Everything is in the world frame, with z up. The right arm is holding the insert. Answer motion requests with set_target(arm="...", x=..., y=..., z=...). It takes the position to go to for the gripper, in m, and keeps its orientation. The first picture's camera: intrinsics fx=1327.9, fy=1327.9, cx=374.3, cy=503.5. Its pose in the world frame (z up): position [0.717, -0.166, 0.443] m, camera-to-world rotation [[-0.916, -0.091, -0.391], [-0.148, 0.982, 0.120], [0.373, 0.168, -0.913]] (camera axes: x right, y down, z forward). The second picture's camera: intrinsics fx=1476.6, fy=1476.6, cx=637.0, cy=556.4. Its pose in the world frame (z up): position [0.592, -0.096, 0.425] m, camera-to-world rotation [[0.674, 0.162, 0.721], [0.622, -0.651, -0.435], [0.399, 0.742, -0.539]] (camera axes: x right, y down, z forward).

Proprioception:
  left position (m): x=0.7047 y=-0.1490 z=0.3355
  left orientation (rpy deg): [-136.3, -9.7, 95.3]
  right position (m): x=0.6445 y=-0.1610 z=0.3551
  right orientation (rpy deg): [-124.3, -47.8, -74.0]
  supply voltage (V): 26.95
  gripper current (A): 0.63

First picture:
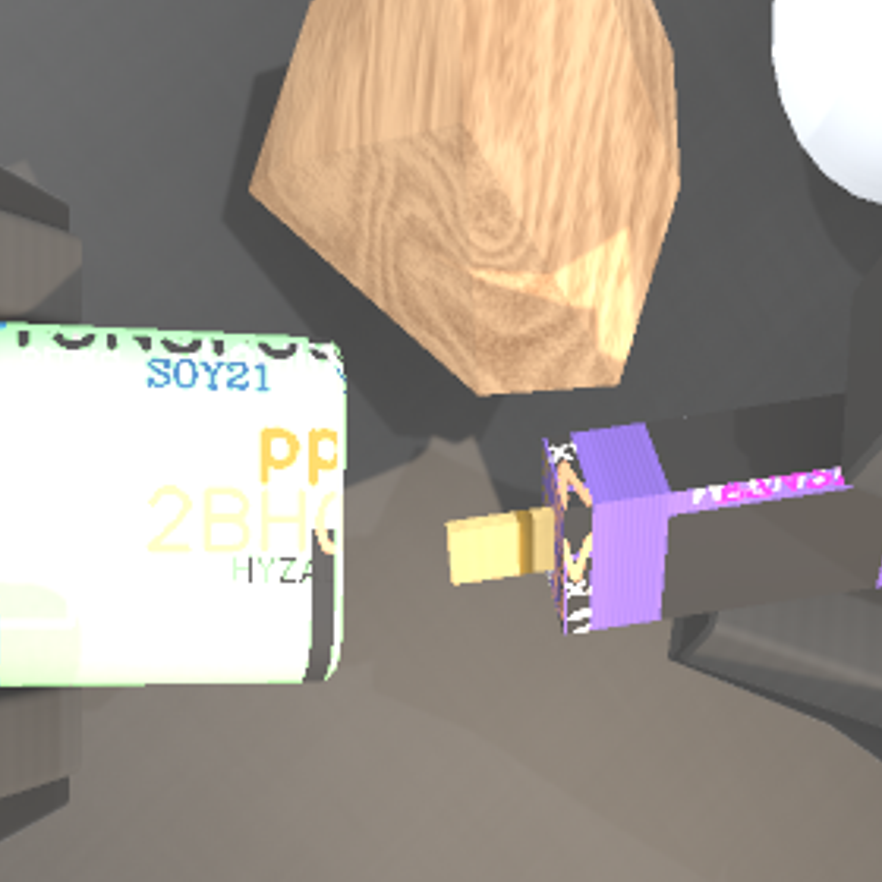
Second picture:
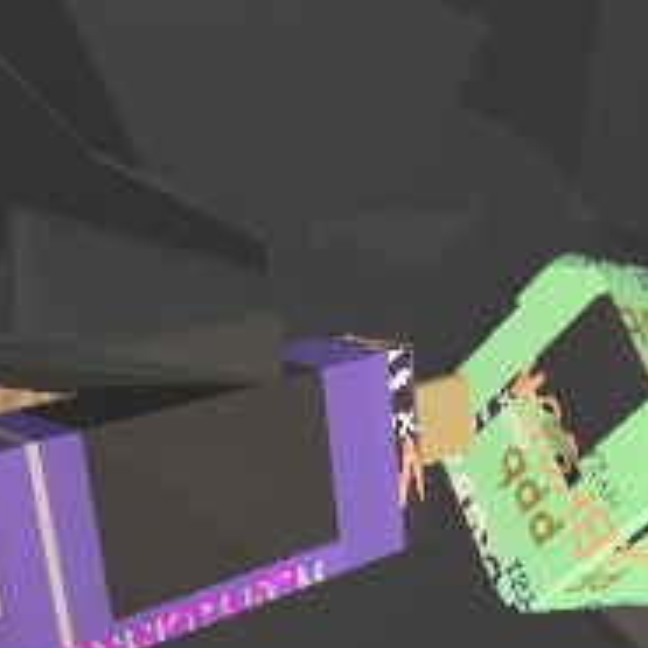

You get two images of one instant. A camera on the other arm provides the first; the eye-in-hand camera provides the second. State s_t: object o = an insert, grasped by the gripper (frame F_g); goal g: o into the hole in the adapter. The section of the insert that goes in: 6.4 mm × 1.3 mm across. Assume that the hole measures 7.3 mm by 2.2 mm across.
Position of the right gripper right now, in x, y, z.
x=0.6445 y=-0.1610 z=0.3551
